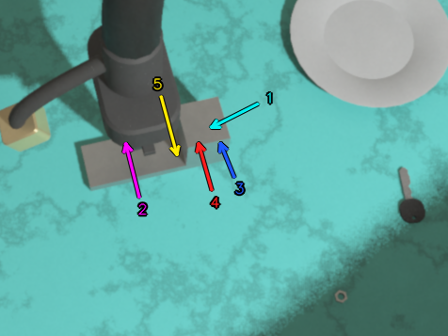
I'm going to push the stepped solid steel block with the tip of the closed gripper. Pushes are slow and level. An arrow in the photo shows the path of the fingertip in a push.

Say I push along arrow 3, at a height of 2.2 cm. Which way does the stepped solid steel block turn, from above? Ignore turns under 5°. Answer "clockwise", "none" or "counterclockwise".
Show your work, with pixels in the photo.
The push goes from [234, 176] to [220, 143].
In the photo, it goes mostly up.
The center of mass is at [180, 141].
The push's line passes right of the center of mass.
Pushing up, right of the center of mass, turns it counterclockwise.
Answer: counterclockwise
